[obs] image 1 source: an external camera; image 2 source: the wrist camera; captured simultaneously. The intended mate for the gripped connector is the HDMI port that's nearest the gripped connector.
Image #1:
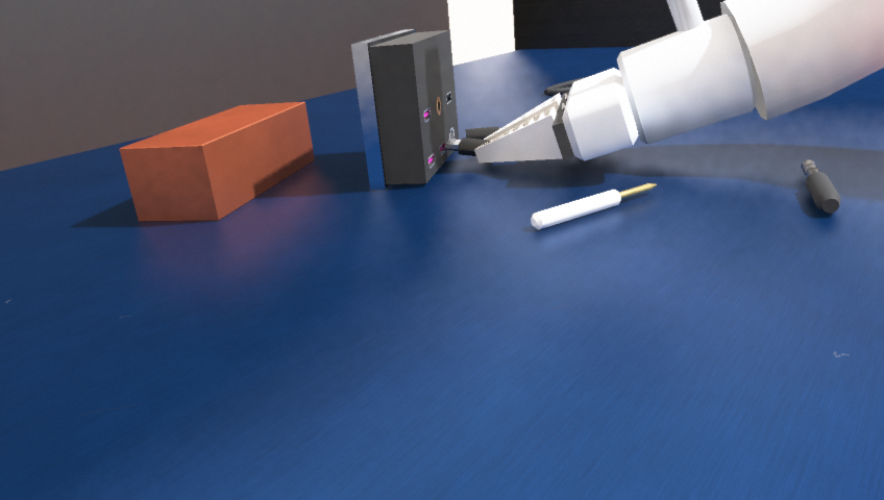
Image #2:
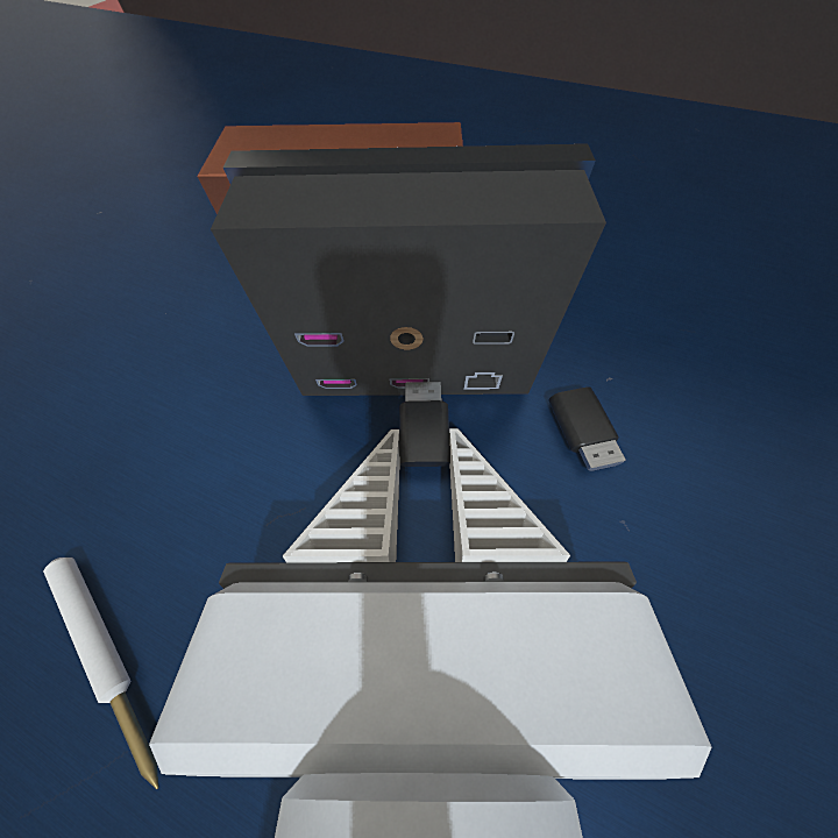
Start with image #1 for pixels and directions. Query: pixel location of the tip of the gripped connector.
(446, 144)
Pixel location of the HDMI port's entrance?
(442, 148)
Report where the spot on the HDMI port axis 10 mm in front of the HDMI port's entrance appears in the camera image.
(458, 148)
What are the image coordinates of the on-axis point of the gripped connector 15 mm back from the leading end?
(470, 146)
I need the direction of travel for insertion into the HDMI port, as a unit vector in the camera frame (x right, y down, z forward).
[-0.97, 0.00, 0.23]
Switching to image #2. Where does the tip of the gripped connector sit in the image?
(423, 384)
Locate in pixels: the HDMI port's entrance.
(409, 383)
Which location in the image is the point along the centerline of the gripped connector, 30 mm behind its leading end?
(424, 455)
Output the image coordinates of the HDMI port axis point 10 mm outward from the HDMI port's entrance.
(409, 403)
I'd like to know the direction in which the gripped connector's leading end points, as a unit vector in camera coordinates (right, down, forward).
[-0.02, -0.93, 0.36]
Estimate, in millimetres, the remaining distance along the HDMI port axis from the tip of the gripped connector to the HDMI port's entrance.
1.6 mm
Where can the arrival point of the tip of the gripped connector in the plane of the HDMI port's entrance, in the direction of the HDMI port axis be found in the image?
(423, 381)
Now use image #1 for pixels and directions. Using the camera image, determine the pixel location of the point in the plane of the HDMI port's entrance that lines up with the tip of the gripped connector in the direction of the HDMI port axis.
(444, 144)
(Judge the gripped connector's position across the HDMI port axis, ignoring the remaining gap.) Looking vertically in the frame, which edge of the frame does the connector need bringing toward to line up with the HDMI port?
The bottom edge
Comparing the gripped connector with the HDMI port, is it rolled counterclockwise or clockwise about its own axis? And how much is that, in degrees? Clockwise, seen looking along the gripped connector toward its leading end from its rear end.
0°
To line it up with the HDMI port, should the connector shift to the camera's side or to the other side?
the camera's side
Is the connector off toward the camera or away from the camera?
away from the camera
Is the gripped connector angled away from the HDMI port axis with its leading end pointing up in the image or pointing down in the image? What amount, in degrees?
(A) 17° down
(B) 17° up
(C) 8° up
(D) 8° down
C
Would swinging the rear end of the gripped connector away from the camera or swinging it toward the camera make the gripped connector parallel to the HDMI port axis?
toward
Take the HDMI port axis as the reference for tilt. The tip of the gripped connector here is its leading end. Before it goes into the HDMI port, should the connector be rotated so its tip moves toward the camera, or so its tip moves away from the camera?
It should be rotated so its tip moves away from the camera.
